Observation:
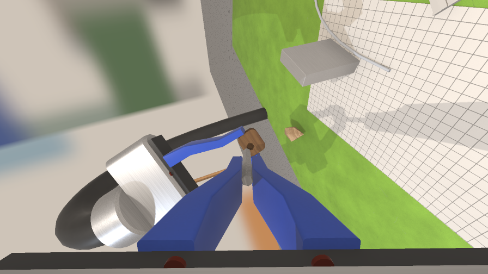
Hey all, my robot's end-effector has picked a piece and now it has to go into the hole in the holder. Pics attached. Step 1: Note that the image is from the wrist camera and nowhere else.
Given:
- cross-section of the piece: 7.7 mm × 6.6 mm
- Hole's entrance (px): [250, 146]
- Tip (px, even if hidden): [246, 151]
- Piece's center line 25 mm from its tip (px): [246, 158]
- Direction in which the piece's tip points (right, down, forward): [0.01, -0.18, 0.98]
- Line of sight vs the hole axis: 12°
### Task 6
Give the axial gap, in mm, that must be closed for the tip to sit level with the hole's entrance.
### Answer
Hard to tell when looking along the axis: roughly 0 to 17 mm. A look from the side would help.
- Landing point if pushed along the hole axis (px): [246, 149]
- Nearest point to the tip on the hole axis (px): [251, 148]
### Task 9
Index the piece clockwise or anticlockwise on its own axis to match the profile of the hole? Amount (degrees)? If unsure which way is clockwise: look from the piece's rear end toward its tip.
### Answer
Unclear from this view: probably between 6° clockwise and 27° anticlockwise. A closer look or another angle would help.
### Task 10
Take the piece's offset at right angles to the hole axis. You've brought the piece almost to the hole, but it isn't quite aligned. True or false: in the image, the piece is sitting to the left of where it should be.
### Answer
True
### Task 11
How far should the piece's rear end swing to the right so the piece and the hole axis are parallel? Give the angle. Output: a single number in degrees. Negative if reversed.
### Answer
2
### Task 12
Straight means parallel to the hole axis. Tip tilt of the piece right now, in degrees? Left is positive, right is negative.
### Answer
-2°
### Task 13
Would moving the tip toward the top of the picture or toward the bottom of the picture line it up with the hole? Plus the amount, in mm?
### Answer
3.0 mm up
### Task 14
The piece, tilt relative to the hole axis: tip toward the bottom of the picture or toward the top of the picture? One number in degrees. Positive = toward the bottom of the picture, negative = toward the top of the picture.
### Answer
-1
